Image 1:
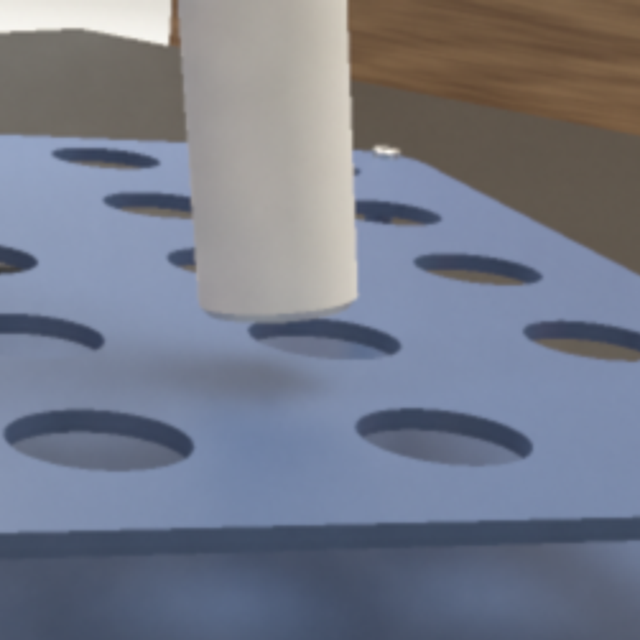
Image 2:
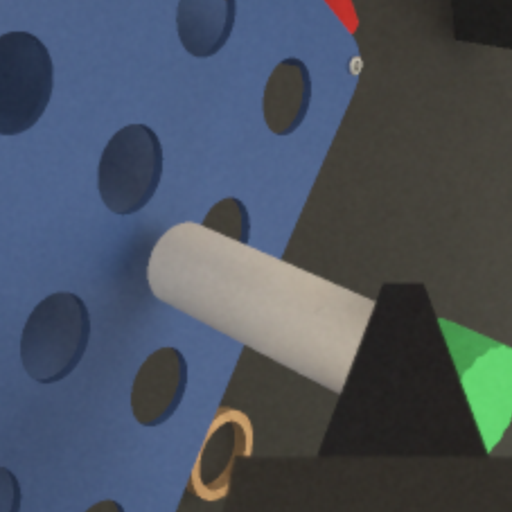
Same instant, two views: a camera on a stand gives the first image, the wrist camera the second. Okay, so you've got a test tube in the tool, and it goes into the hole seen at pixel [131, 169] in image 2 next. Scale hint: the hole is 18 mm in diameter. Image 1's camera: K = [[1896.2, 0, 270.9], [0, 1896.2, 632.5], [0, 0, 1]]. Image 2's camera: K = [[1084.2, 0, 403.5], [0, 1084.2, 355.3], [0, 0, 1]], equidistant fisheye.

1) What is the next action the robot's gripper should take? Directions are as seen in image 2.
Tilt the test tube's rear end 6 degrees toward the top of the picture and 8 degrees further from the camera, pivoting on its leading end. Move the test tube 0.0149 m toward the top of the picture and 0.0126 m nearer to the camera. Then push it straight in.
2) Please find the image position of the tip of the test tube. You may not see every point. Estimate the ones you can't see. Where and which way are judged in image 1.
[278, 308]
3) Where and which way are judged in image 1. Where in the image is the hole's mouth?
[324, 337]
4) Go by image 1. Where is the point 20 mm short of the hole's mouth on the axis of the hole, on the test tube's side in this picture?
[344, 163]
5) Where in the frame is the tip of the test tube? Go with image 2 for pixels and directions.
[178, 261]
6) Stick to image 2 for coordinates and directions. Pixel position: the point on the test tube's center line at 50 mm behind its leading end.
[362, 350]
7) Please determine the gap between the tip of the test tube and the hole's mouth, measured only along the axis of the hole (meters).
0.0075 m
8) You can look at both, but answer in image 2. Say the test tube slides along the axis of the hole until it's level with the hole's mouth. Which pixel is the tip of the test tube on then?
[151, 253]
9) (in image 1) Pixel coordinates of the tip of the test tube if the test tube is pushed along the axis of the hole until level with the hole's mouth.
[271, 377]
